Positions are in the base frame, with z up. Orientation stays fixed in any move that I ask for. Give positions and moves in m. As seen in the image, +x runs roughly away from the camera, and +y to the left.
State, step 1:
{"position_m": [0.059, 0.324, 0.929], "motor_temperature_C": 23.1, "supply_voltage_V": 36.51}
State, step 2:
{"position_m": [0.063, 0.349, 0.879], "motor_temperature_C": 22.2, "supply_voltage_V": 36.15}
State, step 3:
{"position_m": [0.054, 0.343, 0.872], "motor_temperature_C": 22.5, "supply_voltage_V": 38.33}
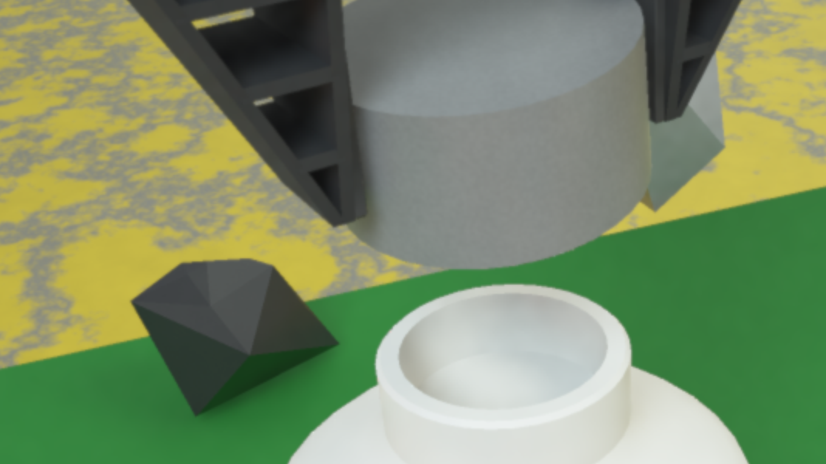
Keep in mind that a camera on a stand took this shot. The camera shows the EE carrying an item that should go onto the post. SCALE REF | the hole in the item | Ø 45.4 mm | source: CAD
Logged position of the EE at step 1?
[0.059, 0.324, 0.929]

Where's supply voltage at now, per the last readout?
38.33 V

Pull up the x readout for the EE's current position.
0.054 m

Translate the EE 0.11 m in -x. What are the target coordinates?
[-0.056, 0.343, 0.872]
